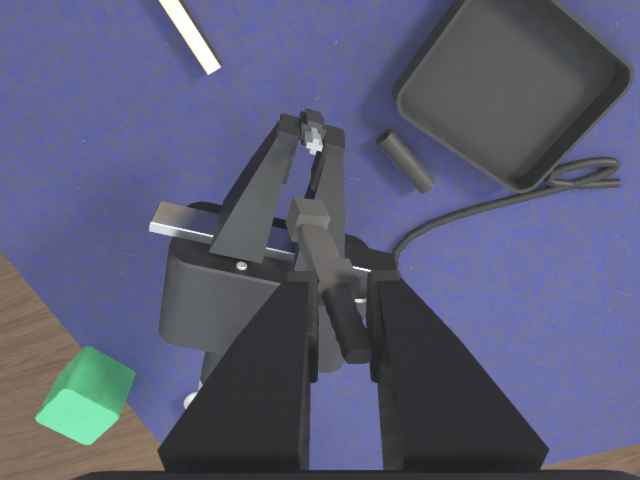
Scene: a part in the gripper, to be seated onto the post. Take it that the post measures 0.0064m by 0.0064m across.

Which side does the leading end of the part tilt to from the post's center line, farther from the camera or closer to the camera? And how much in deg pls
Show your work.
If it were straight, the part would be seen about 21° from end-on
It's seen about 36° from end-on
Its rear end leans 36 - 21 = 15° farther from the camera, so its leading end points closer to the camera
Final answer: 15° closer
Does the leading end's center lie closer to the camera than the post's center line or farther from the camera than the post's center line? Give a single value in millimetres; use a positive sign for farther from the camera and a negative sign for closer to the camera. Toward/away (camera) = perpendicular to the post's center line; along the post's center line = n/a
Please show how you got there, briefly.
Leading end at [304, 212], post at [314, 146]
Gap along the axis ≈ 24.3 mm
Pushed straight on, it lands at [302, 190]
Its miss has a component of 42.3 px farther from the camera
Scale that way ≈ 2.34 px/mm
Offset = 42.3 / 2.34 = 18.1 mm
Final answer: 18.1
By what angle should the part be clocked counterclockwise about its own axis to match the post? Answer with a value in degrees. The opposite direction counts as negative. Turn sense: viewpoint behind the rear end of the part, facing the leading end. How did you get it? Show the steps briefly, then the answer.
Across its leading end, its midline runs from [288, 210] to [319, 213]
Matched to the post, that would run from [288, 210] to [318, 213]
So it's rolled about 1° counterclockwise
Final answer: -1
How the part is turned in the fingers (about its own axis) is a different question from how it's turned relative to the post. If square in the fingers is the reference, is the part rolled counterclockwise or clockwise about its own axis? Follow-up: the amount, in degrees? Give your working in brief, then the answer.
Across its leading end, its midline runs from [288, 210] to [319, 213]
Square in the fingers, that would run from [288, 214] to [319, 209]
So it's rolled about 17° clockwise
Final answer: 17° clockwise
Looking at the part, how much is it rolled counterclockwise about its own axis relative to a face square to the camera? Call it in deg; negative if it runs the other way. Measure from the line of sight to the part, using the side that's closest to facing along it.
-32
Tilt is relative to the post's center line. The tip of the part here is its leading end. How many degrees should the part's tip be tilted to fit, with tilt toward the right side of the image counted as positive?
9°
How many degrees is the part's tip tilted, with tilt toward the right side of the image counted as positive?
-9°
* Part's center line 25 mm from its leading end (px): [319, 252]
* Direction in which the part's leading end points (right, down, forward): [-0.24, -0.60, 0.77]
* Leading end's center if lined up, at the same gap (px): [317, 163]
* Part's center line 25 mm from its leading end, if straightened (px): [306, 239]
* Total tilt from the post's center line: 17°
